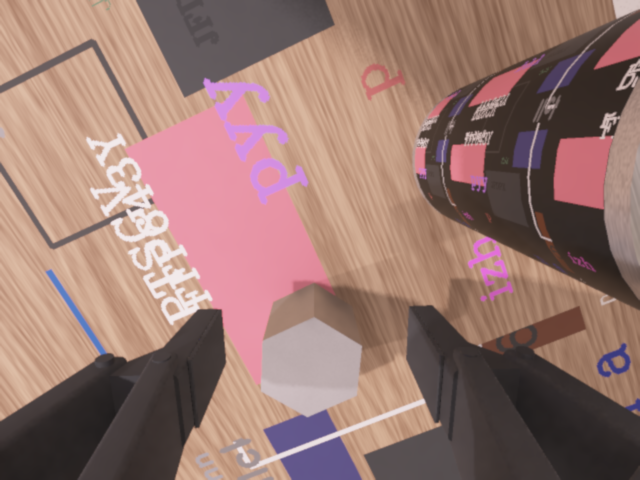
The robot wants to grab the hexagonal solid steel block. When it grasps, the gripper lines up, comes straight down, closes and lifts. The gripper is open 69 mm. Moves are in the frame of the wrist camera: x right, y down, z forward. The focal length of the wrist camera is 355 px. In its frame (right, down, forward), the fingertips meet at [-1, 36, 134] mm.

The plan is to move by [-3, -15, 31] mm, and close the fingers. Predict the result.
A finger catches its edge, and pushes it aside.

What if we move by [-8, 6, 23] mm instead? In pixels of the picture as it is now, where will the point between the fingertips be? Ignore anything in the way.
[299, 333]

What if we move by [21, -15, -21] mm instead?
[380, 304]

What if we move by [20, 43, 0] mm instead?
[369, 449]

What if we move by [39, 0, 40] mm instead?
[396, 312]

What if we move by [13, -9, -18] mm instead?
[355, 322]

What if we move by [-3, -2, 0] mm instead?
[308, 329]

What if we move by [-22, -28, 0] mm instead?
[257, 261]
